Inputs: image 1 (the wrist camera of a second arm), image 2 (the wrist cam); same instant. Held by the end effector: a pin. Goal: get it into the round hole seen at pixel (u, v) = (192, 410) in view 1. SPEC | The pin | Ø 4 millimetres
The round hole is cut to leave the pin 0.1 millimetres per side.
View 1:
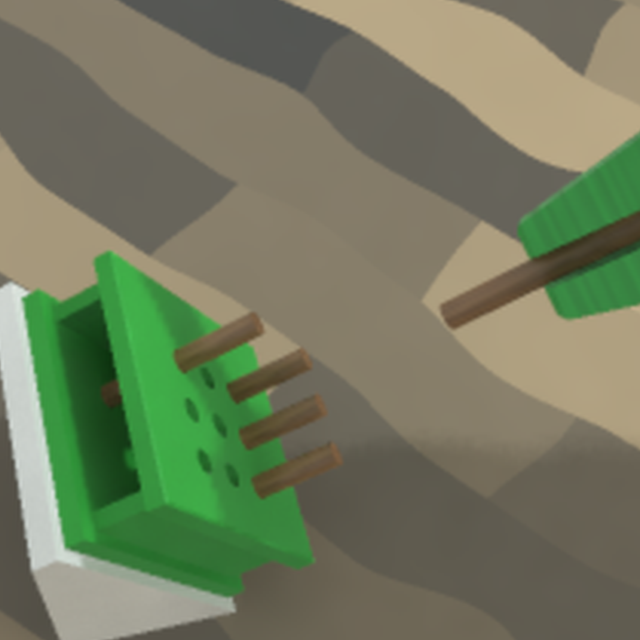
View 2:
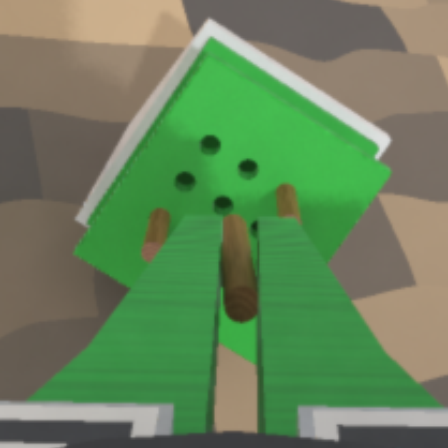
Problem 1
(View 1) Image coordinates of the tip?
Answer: (447, 316)

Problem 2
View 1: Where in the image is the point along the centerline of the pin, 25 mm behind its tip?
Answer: (616, 233)

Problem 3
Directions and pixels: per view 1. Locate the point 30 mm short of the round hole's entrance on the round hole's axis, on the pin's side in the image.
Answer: (360, 330)

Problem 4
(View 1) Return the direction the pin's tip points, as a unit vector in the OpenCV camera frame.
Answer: [-0.76, 0.43, 0.49]

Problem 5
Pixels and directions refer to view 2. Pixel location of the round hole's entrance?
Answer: (248, 169)

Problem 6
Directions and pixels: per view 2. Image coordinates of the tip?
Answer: (233, 228)

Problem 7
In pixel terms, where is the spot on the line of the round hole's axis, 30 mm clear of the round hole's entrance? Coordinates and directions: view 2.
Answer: (250, 236)

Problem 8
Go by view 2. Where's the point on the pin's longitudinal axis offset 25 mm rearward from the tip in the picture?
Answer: (240, 290)

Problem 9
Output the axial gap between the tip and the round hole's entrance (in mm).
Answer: 44 mm

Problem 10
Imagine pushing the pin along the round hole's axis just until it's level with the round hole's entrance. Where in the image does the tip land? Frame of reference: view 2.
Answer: (234, 132)

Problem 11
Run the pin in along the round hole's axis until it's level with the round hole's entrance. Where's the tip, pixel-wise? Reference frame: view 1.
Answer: (185, 439)

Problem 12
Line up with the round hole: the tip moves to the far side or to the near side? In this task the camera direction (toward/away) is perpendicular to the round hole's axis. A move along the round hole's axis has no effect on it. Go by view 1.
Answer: far side

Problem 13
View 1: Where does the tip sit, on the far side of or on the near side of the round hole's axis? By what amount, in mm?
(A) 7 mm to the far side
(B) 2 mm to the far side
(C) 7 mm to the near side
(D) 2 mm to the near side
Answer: C

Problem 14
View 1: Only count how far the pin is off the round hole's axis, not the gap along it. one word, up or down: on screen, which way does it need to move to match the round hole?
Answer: up

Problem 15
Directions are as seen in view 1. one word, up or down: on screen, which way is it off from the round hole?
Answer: down

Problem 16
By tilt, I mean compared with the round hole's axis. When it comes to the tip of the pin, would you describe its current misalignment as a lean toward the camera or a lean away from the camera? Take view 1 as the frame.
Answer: Away

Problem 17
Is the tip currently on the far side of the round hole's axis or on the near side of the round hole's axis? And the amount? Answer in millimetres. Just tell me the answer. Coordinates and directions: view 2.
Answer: near side, 8 mm
